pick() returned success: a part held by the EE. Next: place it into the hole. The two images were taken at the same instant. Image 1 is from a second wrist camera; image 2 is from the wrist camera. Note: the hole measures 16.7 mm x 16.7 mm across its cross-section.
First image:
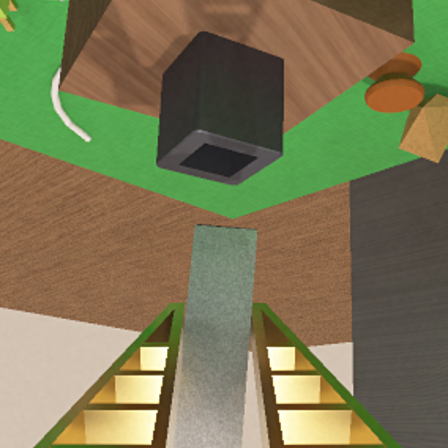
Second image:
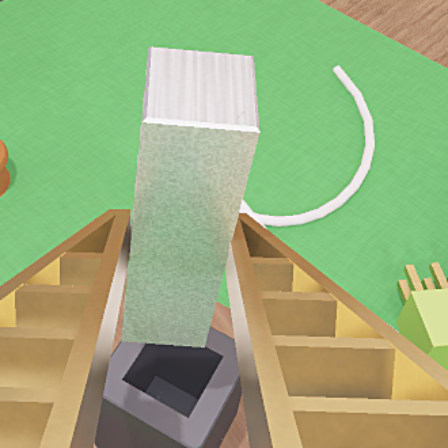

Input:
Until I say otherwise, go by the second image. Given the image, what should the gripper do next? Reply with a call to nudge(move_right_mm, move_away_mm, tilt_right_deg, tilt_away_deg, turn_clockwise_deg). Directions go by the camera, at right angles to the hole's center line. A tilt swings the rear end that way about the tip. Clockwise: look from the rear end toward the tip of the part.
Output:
nudge(3.1, -1.5, -3, 0, 28)
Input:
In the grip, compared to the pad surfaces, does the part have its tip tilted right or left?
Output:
Left
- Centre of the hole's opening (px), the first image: (217, 161)
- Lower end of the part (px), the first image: (225, 235)
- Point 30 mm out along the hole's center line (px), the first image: (213, 264)
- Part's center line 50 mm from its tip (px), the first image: (209, 423)
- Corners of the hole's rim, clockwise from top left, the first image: (178, 164), (204, 142), (258, 157), (229, 177)
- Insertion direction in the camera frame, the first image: [0.04, -0.96, 0.29]
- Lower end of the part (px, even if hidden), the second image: (164, 308)
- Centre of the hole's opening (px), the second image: (173, 367)
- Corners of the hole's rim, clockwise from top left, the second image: (159, 322), (223, 356), (188, 418), (121, 379)
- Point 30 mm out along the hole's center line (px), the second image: (181, 293)
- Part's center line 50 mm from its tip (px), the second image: (192, 141)
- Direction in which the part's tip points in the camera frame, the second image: [-0.09, 0.70, 0.70]
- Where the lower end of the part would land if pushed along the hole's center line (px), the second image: (160, 360)
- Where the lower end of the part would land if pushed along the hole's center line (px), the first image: (228, 164)
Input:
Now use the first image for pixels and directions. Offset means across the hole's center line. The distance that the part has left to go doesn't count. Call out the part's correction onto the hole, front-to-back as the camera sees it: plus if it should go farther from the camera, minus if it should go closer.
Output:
-1.7 mm
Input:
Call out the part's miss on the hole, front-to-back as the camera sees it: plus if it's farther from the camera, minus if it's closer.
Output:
+1.7 mm
